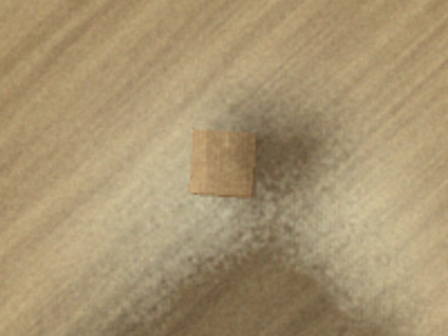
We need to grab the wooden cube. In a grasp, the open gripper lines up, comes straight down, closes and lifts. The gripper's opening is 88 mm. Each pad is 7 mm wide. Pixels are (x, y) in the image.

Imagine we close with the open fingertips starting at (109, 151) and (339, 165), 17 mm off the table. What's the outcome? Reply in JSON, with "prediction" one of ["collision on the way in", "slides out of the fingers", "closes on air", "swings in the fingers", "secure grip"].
{"prediction": "secure grip"}
